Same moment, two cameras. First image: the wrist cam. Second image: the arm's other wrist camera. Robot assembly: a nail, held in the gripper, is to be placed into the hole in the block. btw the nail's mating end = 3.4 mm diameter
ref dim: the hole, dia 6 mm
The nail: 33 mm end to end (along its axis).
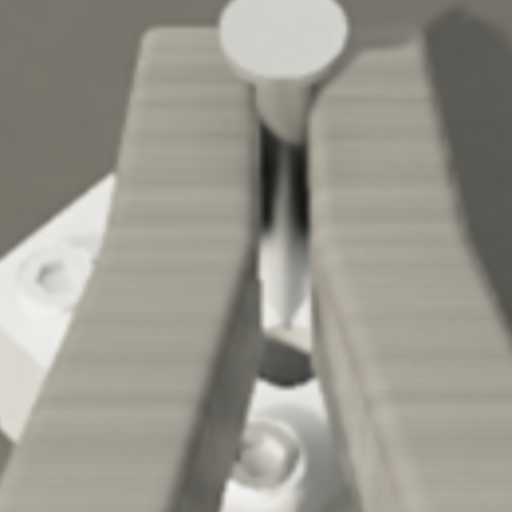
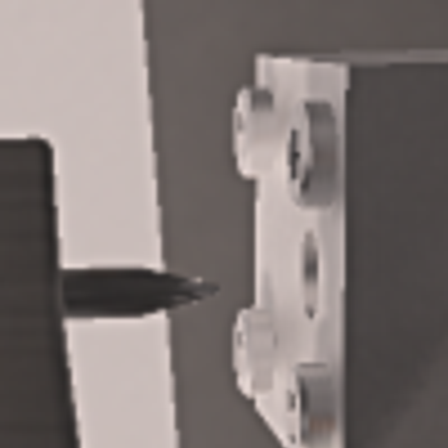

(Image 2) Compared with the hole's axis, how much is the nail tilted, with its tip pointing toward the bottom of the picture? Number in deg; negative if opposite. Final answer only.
0
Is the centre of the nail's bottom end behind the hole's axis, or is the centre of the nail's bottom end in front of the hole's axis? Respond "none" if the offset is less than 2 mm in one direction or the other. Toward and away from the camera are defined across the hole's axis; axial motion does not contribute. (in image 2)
none
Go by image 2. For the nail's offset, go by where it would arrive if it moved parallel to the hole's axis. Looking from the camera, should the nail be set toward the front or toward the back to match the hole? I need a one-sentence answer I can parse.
It should be set toward the back.
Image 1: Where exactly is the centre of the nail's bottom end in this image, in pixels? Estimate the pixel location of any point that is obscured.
(287, 327)
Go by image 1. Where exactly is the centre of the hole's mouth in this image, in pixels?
(287, 355)
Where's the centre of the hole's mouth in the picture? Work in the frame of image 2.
(309, 273)
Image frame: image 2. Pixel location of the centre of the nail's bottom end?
(218, 289)
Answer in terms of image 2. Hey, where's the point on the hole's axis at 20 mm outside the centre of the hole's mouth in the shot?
(3, 282)
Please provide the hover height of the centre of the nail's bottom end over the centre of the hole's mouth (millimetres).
6
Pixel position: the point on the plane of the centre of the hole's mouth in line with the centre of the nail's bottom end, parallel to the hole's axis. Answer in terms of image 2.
(312, 287)
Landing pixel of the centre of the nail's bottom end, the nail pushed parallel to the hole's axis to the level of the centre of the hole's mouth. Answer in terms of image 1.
(287, 368)
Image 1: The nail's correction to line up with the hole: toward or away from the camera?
Away
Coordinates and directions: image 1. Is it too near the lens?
Yes
